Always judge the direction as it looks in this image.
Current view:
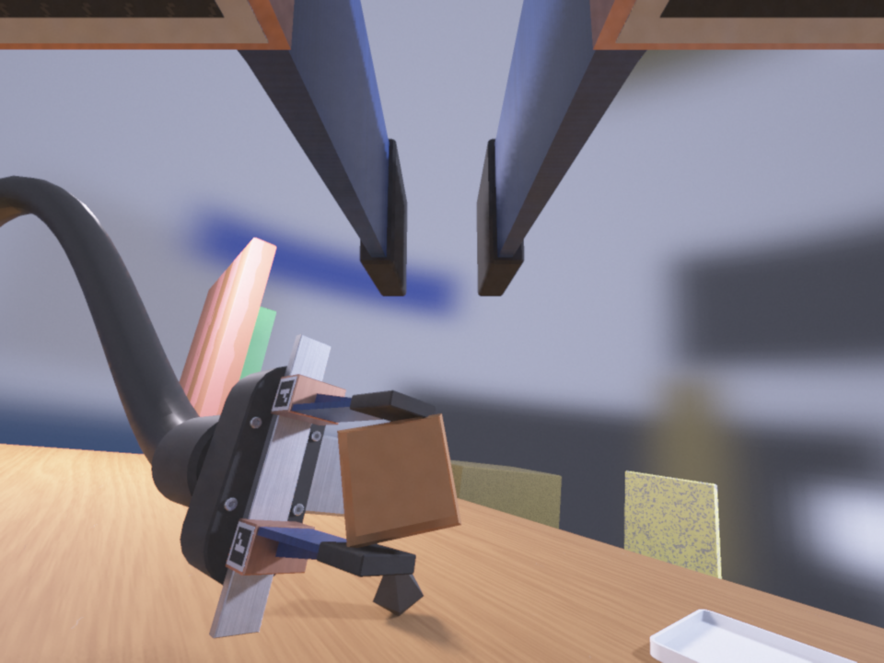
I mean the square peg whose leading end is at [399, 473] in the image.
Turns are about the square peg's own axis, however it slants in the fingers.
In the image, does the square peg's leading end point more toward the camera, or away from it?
Toward
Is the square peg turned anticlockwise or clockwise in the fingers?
Anticlockwise
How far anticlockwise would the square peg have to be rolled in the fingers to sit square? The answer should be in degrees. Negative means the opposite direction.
-18
